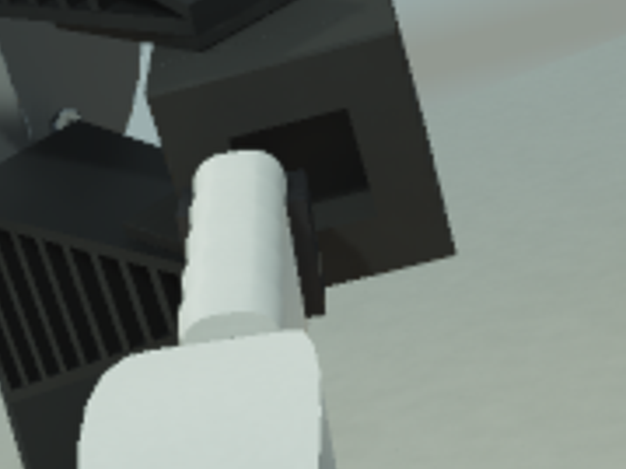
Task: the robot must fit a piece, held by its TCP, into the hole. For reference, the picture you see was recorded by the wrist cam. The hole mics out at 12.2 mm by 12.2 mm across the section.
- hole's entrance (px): (303, 177)
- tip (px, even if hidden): (253, 224)
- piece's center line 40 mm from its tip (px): (246, 449)
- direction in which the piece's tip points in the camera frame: [0.02, -0.32, 0.95]
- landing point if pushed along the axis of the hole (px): (253, 204)
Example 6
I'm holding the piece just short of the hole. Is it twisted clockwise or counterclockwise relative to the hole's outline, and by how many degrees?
Clockwise, 6 degrees.
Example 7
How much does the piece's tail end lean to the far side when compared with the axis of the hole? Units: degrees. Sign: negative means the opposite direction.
-2
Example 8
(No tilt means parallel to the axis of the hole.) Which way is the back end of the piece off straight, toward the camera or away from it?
Toward the camera, by 2°.
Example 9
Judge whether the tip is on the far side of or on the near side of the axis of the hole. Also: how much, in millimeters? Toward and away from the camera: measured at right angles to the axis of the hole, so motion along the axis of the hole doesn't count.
far side, 2.8 mm
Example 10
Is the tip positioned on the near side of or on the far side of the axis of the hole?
far side
